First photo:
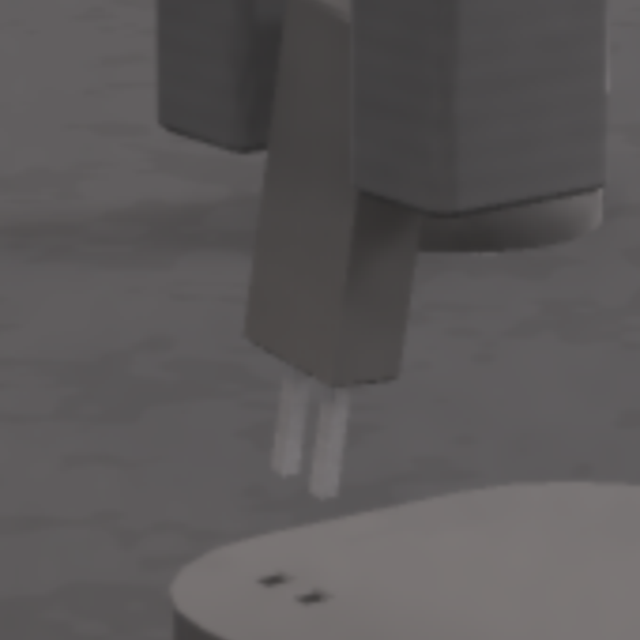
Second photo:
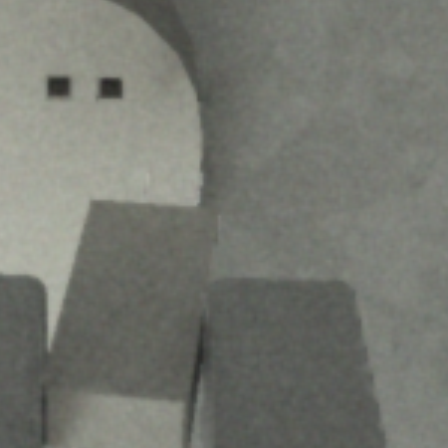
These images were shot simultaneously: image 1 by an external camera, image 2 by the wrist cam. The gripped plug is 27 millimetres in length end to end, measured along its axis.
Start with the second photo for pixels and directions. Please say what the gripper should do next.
Swing the gripped plug's back end 6° right and 4° toward the camera, pivoting on its tip. Shift the gripped plug 6 mm left and 5 mm toward the camera. Then guide it straight in.
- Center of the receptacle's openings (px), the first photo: [291, 586]
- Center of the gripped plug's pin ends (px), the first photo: [303, 482]
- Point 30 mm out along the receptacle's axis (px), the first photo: [293, 25]
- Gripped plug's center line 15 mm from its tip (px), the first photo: [339, 217]
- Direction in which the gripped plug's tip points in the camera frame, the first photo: [-0.15, 0.95, 0.27]
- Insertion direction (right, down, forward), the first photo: [-0.03, 0.97, 0.24]
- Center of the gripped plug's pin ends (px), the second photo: [166, 176]
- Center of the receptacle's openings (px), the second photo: [84, 89]
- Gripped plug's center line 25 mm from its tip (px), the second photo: [117, 406]
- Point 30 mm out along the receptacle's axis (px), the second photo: [65, 321]
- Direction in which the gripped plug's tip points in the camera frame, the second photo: [0.23, -0.54, 0.81]
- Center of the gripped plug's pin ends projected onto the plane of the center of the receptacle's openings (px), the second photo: [166, 154]
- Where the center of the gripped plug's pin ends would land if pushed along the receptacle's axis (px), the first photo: [303, 542]

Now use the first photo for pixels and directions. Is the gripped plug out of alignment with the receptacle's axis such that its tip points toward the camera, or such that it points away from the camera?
Away

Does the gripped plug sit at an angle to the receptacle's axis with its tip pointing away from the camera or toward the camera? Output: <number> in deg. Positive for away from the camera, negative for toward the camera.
+3
